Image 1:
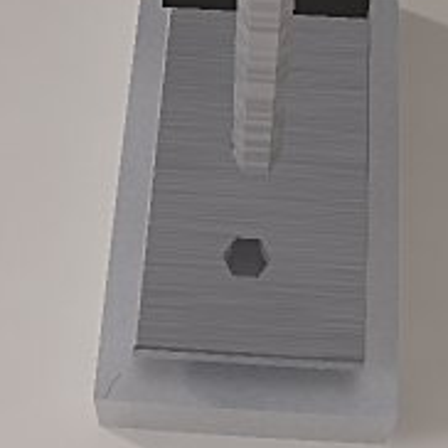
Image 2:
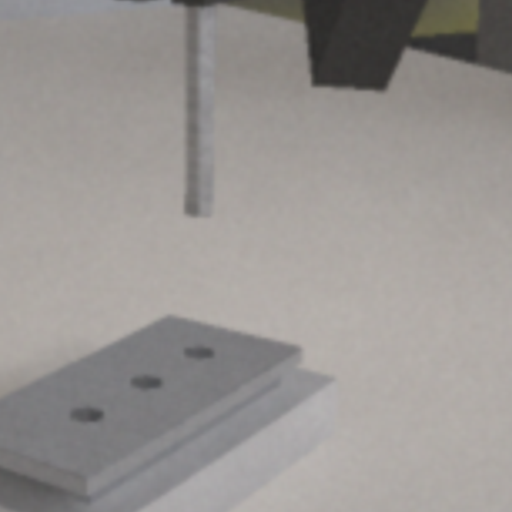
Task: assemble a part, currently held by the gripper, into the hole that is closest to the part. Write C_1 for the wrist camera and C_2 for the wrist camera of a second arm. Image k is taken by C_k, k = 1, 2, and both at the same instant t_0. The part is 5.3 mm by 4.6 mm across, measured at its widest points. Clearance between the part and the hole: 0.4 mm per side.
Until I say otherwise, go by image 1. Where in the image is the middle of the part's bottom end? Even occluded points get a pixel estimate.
(256, 156)

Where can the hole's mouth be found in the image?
(246, 257)

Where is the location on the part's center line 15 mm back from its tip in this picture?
(261, 80)

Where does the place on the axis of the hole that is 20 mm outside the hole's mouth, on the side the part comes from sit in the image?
(252, 180)

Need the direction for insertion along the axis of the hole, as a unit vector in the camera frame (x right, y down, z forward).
[-0.01, 0.49, 0.87]

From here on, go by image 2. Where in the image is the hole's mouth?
(199, 352)

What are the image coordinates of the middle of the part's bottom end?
(198, 214)

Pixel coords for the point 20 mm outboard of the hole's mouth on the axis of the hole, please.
(201, 240)

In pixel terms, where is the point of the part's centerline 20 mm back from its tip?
(200, 95)

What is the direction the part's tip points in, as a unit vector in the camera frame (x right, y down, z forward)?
[0.04, 0.96, 0.29]

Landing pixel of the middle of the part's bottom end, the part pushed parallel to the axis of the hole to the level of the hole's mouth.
(195, 353)

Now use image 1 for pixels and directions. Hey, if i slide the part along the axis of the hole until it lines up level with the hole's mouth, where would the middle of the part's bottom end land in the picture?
(249, 254)

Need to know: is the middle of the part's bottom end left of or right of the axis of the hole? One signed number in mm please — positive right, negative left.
0.3

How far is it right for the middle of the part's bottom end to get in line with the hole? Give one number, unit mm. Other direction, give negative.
-0.3
